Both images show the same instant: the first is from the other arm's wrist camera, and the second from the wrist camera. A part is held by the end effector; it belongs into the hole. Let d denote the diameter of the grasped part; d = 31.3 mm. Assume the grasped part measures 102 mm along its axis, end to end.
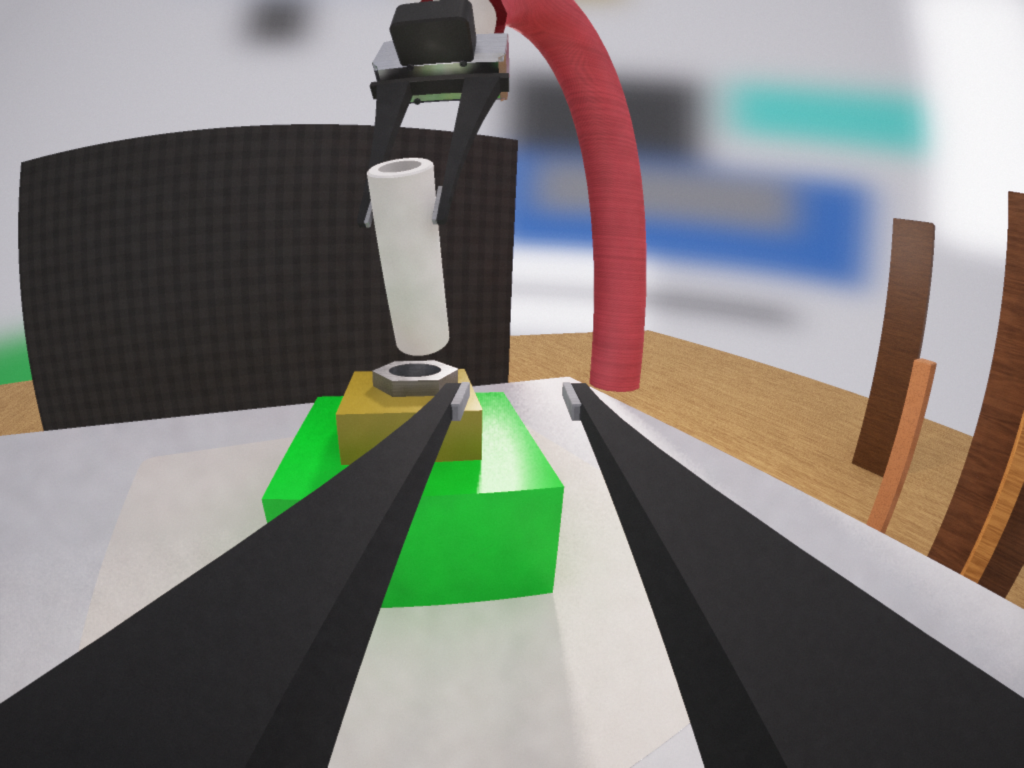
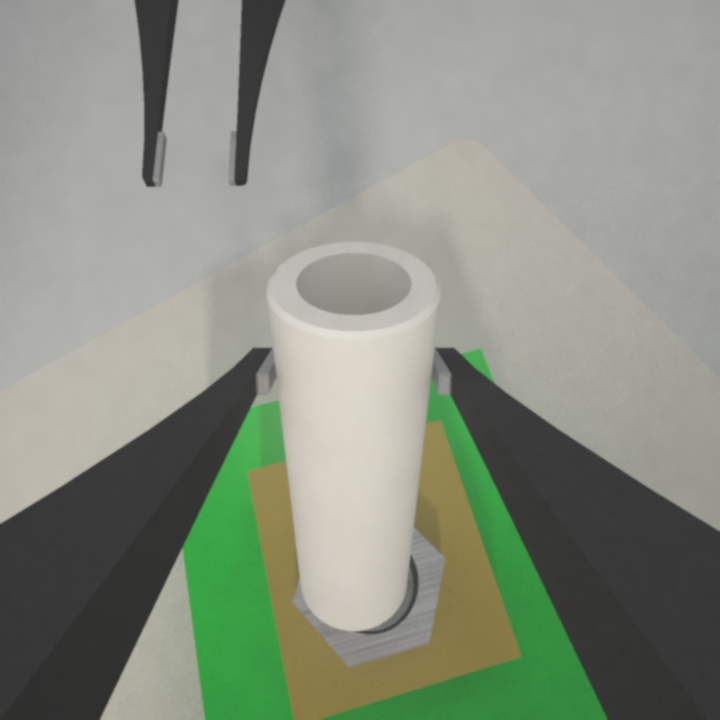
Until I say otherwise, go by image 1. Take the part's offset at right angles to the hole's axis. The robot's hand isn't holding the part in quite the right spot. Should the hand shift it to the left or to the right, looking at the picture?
It should shift it to the left.
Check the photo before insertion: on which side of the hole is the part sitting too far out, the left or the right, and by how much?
The right, 4.7 mm
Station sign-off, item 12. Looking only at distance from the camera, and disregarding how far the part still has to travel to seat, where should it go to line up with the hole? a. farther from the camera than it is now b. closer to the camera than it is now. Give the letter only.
a
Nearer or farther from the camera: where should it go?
farther
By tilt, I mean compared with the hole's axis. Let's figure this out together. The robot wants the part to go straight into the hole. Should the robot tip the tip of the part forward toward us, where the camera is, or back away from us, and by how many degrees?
Forward toward us, 26 degrees.
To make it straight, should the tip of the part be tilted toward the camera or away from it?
The tip should be tilted 26° toward the camera.
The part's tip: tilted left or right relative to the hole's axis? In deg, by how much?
7 degrees right
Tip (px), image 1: (422, 338)
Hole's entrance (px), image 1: (415, 369)
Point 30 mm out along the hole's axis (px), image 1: (414, 319)
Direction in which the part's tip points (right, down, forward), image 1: [0.00, 0.73, 0.68]
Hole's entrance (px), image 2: (370, 580)
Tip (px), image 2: (353, 576)
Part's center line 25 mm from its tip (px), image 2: (353, 528)
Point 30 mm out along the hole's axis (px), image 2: (370, 576)
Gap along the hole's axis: 19.1 mm
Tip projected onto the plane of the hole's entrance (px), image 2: (354, 579)
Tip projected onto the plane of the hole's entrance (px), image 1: (422, 370)
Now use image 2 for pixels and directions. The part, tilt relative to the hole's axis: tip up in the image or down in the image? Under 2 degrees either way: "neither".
Down
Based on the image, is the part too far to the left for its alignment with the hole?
Yes
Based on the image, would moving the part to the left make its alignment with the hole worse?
Yes
